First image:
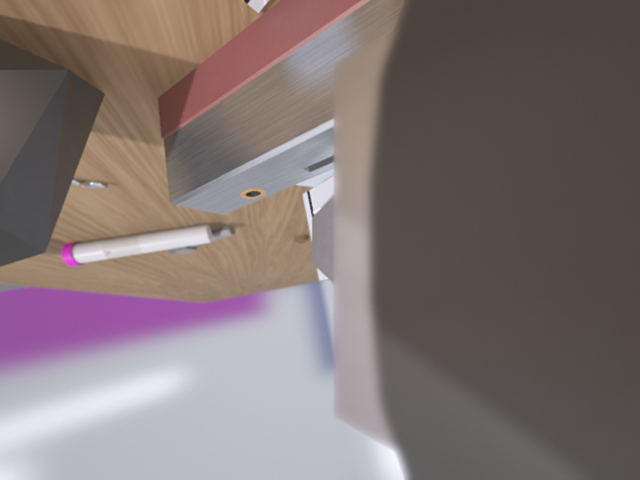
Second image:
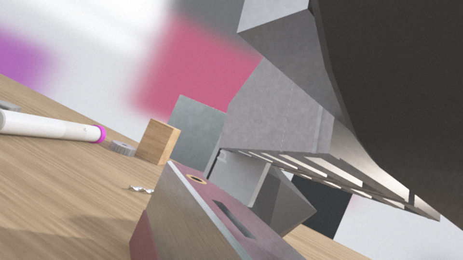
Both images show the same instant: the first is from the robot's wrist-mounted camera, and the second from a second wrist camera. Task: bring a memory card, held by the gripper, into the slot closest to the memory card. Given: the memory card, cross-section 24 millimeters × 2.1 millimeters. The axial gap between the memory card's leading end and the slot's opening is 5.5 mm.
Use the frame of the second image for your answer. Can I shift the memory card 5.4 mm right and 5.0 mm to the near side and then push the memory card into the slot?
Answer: Not yet. Twist the memory card 17.1 deg clockwise, as seen from its rear end. Then make that move, and slide it straight in.
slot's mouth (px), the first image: (340, 155)
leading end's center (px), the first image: (327, 180)
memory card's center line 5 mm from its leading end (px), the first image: (330, 194)
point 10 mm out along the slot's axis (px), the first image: (347, 184)
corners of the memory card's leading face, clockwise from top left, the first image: (302, 193), (352, 163), (356, 165), (306, 194)
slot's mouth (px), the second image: (231, 217)
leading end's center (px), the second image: (224, 190)
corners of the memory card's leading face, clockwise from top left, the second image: (202, 176), (206, 177), (251, 208), (247, 207)
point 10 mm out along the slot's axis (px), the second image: (244, 187)
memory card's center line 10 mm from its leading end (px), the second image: (237, 162)
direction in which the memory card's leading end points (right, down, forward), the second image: [-0.41, 0.91, -0.03]
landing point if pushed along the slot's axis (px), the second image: (217, 206)
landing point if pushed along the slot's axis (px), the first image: (324, 165)
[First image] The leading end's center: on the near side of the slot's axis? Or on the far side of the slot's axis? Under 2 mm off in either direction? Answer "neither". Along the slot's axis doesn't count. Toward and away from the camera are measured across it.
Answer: far side
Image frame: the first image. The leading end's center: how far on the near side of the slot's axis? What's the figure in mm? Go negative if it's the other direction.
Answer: -4.4
